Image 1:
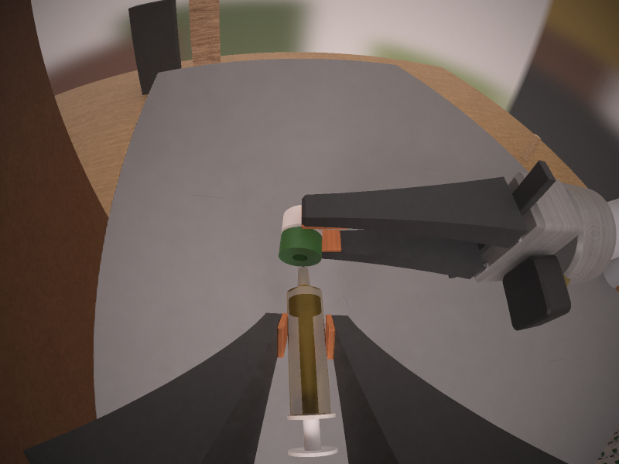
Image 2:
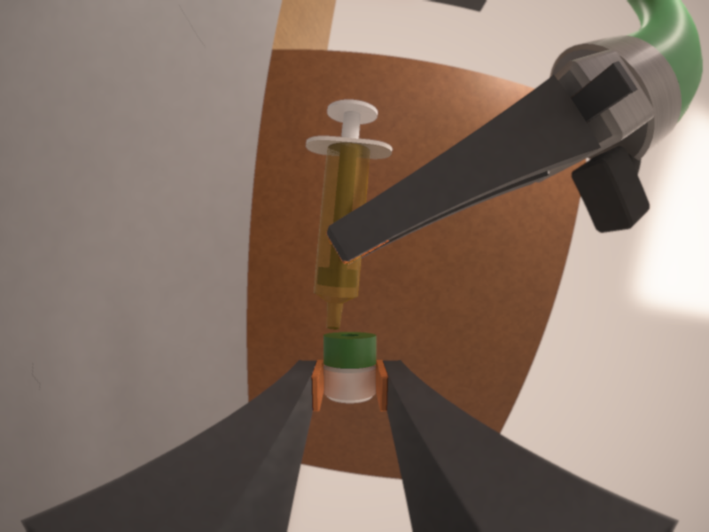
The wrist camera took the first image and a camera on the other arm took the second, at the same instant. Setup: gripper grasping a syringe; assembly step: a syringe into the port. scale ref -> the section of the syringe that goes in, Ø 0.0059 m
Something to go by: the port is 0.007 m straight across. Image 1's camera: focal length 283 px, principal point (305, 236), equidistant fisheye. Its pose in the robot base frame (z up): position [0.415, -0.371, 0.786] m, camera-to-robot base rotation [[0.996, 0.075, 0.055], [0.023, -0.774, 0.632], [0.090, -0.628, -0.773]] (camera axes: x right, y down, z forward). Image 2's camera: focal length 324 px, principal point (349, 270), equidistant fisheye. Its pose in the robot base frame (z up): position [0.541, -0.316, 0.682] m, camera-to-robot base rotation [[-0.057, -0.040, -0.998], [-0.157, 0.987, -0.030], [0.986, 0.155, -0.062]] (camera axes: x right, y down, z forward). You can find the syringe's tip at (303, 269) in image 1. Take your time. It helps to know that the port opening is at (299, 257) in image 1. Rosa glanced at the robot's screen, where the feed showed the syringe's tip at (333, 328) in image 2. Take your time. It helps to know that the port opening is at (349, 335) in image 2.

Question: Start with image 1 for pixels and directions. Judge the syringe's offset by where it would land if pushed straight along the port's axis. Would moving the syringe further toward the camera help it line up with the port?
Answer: Yes

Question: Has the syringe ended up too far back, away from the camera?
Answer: Yes

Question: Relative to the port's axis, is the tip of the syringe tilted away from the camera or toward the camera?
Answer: Away

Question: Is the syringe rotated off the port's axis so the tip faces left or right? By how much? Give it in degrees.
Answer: 6.2° left

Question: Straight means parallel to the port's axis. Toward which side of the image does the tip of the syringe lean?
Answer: Left

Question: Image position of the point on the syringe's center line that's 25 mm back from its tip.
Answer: (305, 318)

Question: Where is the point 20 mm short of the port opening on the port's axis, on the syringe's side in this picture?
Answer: (296, 298)

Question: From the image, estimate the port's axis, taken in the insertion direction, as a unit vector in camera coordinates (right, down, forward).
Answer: [0.06, -0.86, 0.50]

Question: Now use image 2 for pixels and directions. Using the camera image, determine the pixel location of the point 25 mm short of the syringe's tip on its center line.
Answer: (338, 260)

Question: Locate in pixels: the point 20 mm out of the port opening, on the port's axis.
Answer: (349, 282)

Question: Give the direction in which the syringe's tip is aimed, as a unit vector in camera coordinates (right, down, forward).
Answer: [-0.09, 1.00, 0.04]

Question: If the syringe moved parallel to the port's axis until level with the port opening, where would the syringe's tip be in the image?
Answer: (333, 335)

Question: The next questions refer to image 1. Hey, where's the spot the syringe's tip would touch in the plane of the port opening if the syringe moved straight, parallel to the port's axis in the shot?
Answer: (303, 263)
